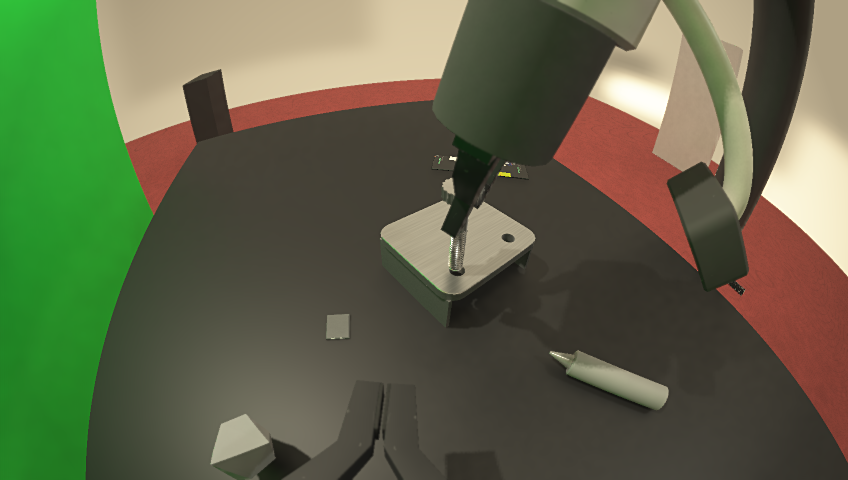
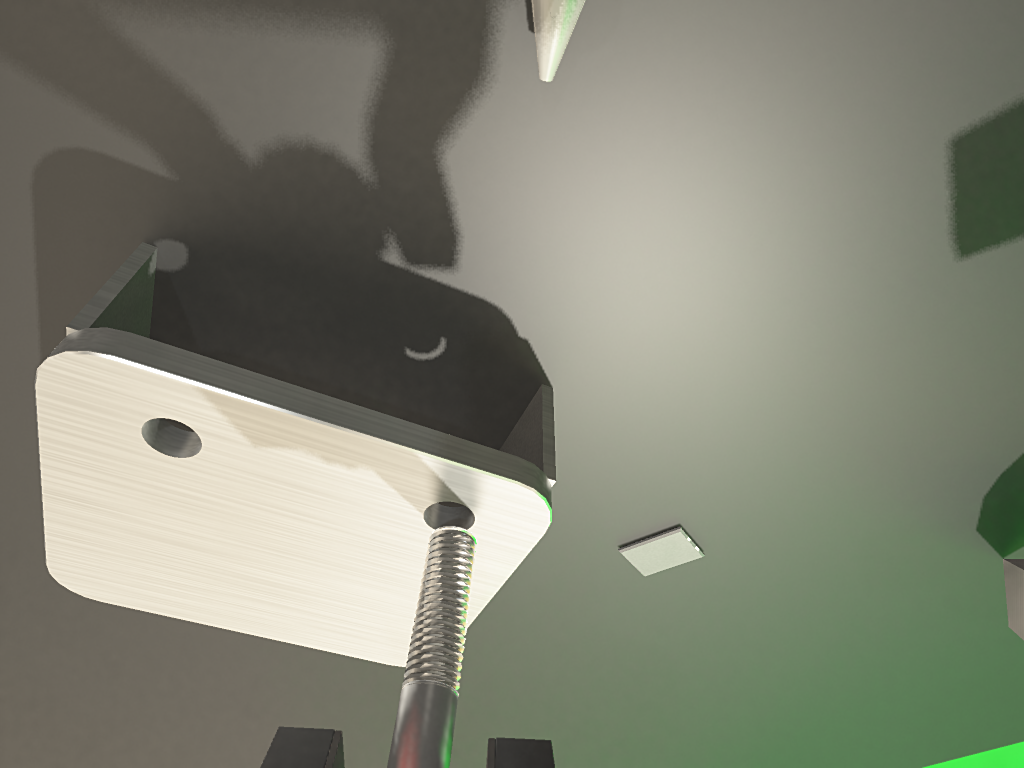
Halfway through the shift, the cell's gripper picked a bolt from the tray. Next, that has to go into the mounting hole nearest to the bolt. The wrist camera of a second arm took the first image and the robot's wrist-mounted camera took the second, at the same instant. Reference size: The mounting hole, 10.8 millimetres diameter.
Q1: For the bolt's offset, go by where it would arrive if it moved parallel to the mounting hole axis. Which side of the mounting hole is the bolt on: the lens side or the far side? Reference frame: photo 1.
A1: the lens side
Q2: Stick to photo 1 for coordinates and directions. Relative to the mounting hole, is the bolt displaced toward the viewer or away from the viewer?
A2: Toward the viewer
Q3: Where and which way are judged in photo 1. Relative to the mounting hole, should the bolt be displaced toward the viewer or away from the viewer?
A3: Away from the viewer
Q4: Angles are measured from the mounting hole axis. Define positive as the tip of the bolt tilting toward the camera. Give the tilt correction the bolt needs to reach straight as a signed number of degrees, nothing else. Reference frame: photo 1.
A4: -3
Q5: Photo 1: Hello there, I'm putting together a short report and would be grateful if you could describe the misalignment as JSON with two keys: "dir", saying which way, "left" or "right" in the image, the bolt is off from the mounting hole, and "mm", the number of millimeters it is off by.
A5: {"dir": "left", "mm": 2}
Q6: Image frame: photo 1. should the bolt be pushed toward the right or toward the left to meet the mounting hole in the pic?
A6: toward the right
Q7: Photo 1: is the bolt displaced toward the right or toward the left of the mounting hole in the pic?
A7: toward the left
